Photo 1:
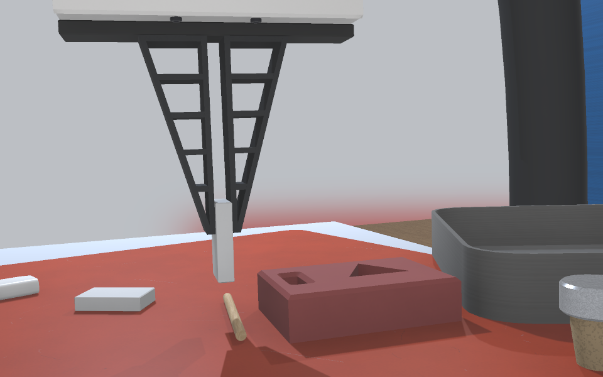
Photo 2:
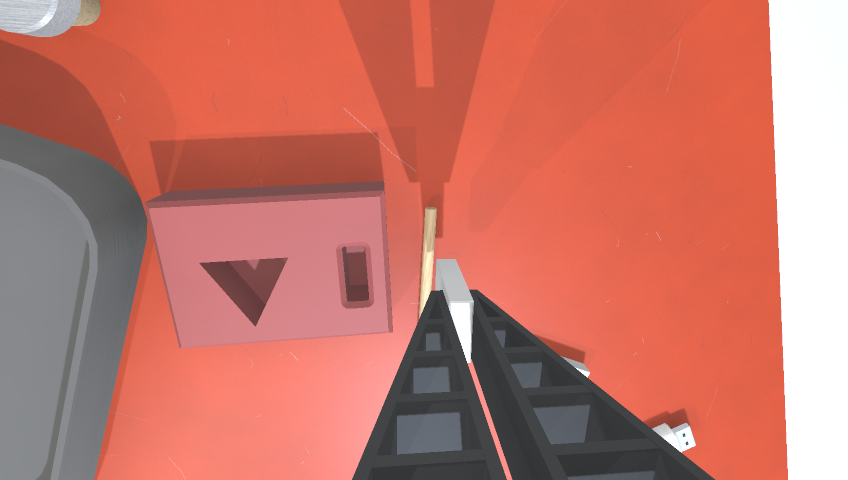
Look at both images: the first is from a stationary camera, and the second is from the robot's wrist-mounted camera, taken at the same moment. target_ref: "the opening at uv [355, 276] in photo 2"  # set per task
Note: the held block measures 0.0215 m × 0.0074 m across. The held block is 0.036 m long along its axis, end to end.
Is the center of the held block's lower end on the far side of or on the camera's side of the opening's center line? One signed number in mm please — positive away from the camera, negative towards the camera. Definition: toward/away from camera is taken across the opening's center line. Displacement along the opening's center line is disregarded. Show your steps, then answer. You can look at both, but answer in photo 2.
Photo 2: leading end at (445, 284), opening at (355, 276)
Photo 1: leading end at (223, 277), opening at (295, 277)
Let g be the gap along the axis, d the offset away from photo 2's camera, and s the offset to the right in photo 2
s ≈ 33.3 mm
In photo 2 it looks -1.0 mm out along the axis: 0.39 g + 0.89 d - 0.23 s = -1.0
In photo 1 it looks 1.2 mm out along the axis: 0.98 g + 0.21 d - 0.07 s = 1.2
Solving: g = 2.2 mm, d = 6.5 mm
=> 6.5

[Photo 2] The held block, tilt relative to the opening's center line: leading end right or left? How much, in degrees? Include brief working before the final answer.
Leading end at (445, 284)
30 mm back along its center line: (457, 323)
If it were straight, that would be at (458, 323)
The difference has a component of 0.8 px left
At about 3.14 px/mm, that's 0.8 / 3.14 = 0.3 mm
Its rear end leans asin(0.3 / 30) = 1° that way, so its leading end points right
=> right, 1°

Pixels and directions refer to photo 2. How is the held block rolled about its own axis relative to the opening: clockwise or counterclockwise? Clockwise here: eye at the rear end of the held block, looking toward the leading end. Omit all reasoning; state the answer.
clockwise

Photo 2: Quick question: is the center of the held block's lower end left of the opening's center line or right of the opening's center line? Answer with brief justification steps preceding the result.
Leading end at (445, 284), opening at (355, 276)
Gap along the axis ≈ 2.2 mm
Pushed straight in, it lands at (444, 282)
Its miss has a component of 87.4 px right
Scale that way ≈ 2.63 px/mm
Offset = 87.4 / 2.63 = 33.2 mm
=> right
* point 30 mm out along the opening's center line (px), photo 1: (293, 215)
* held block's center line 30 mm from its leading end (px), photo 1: (221, 213)
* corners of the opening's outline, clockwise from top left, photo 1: (280, 274), (297, 272), (311, 282), (293, 283)
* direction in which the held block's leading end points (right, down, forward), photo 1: [0.02, 1.00, 0.07]
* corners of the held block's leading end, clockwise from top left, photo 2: (437, 259), (454, 259), (452, 309), (435, 309)
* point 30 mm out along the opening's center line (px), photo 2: (350, 313)
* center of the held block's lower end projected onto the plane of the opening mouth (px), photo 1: (223, 282)
